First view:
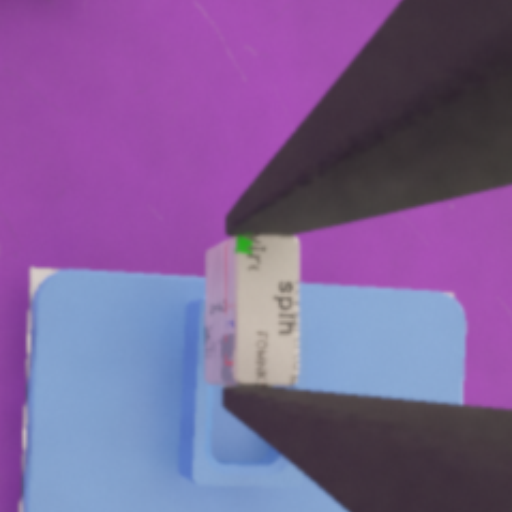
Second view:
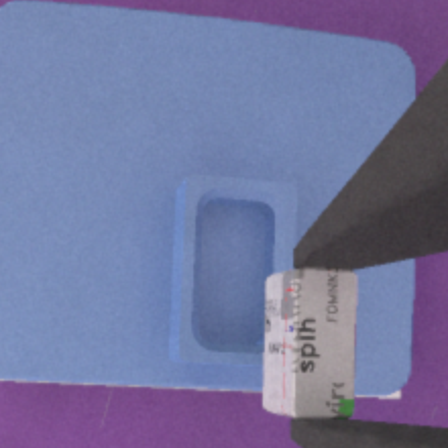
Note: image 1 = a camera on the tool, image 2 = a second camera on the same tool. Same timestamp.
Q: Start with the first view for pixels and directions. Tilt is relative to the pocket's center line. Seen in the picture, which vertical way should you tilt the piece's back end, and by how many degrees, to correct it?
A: Down, 2°
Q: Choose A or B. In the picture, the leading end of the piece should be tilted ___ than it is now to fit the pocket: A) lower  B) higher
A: B
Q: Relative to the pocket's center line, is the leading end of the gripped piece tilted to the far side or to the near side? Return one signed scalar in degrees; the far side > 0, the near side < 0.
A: 0
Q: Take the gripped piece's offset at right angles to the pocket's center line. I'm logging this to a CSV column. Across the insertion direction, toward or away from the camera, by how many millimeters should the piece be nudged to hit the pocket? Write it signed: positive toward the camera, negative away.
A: -9.2
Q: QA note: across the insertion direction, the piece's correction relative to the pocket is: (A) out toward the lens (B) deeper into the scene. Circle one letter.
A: B
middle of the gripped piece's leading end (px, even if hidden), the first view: x=233, y=317
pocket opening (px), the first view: x=251, y=393
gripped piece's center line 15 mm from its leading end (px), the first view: x=256, y=312
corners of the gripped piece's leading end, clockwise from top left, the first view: x=207, y=250, x=260, y=252, x=259, y=383, x=206, y=382
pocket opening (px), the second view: x=239, y=270
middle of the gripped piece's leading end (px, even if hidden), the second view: x=292, y=343
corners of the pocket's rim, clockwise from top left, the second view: x=205, y=194, x=278, y=201, x=272, y=346, x=199, y=341
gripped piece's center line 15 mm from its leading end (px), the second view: x=315, y=343
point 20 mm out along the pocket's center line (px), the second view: x=262, y=259
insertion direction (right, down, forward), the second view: [-0.17, -0.01, 0.99]
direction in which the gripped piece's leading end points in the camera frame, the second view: [-0.17, -0.04, 0.98]
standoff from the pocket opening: 13.0 mm
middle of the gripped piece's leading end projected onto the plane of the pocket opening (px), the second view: x=276, y=345
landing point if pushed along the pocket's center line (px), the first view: x=216, y=318
